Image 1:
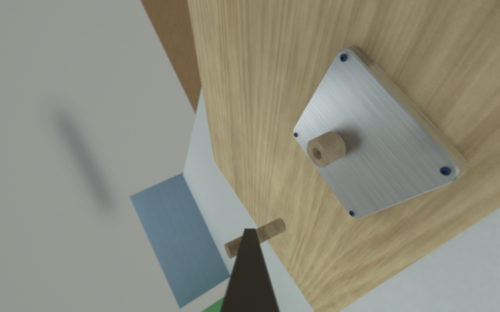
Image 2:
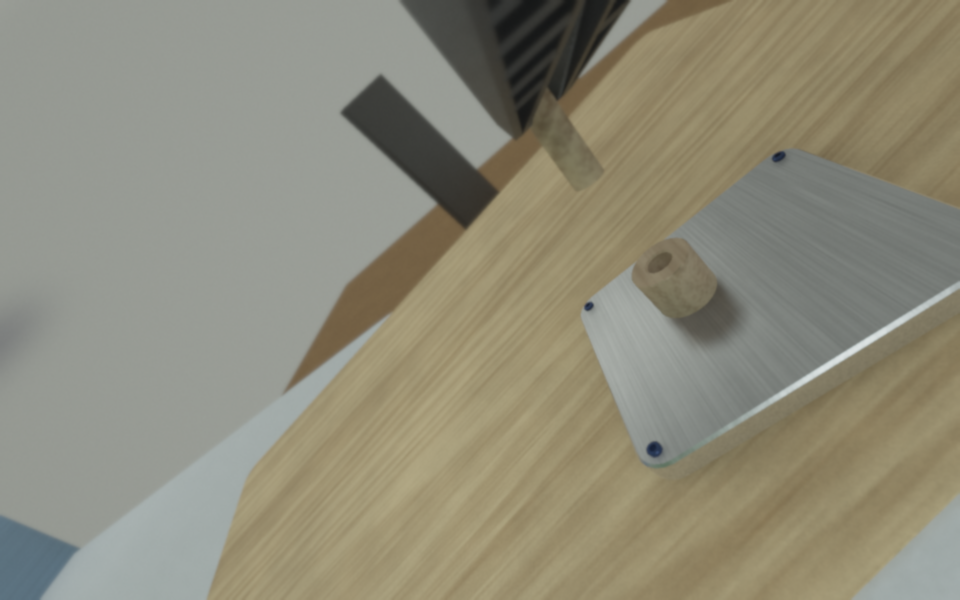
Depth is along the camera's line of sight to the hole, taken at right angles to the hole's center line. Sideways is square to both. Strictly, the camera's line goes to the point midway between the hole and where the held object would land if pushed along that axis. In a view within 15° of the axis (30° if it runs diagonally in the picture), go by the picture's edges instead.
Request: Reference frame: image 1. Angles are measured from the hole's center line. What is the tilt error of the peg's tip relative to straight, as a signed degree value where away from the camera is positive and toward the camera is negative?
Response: +5°
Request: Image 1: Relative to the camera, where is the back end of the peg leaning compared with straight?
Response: Toward the camera
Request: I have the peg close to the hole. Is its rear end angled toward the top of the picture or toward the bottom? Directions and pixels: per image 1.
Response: Top
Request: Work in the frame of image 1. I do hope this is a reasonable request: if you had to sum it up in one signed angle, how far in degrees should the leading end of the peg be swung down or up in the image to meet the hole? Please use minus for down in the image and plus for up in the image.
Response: +5°
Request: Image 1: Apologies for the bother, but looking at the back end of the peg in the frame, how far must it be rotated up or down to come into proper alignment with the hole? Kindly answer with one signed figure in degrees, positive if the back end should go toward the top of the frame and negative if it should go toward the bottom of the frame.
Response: -5°
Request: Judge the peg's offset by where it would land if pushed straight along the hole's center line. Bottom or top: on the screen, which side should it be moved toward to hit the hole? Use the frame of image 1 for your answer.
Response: top
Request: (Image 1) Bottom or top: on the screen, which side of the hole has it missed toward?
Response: bottom
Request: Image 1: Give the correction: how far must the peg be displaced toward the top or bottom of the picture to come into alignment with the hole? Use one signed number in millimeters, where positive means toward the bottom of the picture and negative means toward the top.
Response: -25 mm
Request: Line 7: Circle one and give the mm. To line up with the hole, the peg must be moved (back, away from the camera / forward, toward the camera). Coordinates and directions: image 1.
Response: Back, away from the camera, 4 mm
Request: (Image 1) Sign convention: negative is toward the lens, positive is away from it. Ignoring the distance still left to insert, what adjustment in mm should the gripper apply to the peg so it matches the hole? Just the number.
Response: 4
